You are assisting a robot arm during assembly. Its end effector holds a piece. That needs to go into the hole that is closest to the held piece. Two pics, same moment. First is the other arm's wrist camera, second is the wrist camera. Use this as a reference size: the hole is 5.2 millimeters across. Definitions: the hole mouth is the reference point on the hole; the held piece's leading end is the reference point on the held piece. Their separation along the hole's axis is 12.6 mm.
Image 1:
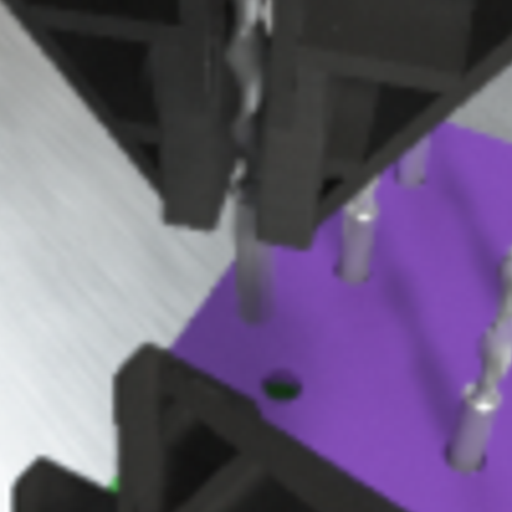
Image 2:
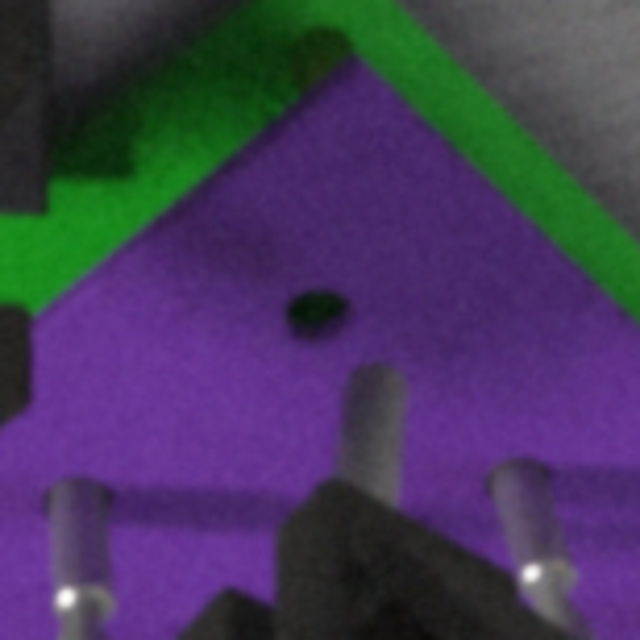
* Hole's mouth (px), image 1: (282, 385)
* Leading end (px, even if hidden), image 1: (256, 312)
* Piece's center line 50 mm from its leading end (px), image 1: (247, 36)
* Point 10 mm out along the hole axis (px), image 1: (288, 332)
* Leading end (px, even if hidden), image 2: (376, 387)
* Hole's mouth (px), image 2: (318, 318)
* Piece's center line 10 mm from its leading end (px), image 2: (367, 464)
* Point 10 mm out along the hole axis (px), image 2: (337, 404)
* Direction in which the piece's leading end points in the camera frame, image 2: [0.06, -0.50, 0.86]
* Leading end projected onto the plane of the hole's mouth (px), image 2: (349, 278)
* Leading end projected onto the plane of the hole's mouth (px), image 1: (250, 379)

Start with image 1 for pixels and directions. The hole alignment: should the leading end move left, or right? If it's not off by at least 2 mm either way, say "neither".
Right

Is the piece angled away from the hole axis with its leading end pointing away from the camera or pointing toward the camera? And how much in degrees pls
Away, 16°

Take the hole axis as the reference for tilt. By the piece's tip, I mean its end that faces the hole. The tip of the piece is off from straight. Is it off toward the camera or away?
away

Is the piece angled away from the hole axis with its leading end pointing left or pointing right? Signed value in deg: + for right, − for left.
3
